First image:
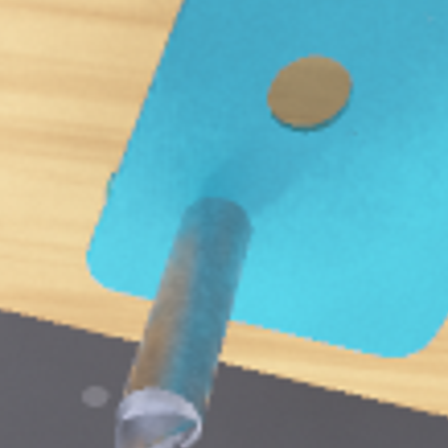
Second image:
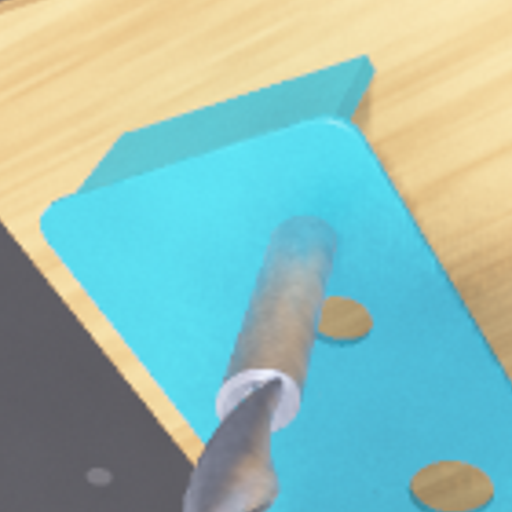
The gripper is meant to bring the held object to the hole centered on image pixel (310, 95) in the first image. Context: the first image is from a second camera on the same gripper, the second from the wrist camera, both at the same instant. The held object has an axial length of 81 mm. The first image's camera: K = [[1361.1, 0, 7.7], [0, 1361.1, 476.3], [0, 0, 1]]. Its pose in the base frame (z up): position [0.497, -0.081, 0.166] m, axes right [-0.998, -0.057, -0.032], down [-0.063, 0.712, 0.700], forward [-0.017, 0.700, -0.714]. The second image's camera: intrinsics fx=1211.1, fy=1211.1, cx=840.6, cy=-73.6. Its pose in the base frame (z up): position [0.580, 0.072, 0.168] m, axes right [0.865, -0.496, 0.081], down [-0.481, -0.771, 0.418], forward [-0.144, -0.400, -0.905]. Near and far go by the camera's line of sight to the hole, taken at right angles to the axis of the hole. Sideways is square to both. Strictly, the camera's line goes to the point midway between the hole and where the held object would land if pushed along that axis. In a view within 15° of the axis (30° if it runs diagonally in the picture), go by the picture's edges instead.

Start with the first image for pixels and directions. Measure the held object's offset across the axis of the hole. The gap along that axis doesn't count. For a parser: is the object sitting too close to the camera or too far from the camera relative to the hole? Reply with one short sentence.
It is too far from the camera.
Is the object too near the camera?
No
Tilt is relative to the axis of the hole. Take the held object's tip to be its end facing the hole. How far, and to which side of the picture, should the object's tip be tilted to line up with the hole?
13.5° to the left
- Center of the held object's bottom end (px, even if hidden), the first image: (216, 223)
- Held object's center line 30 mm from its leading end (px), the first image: (168, 387)
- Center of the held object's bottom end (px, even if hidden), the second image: (304, 240)
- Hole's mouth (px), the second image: (338, 321)
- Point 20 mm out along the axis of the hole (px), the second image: (293, 430)
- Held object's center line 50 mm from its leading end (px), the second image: (232, 495)
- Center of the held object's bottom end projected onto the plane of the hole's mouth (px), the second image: (311, 224)
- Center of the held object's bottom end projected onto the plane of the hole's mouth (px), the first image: (214, 208)
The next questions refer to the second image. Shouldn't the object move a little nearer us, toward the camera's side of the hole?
No
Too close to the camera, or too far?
Too close.
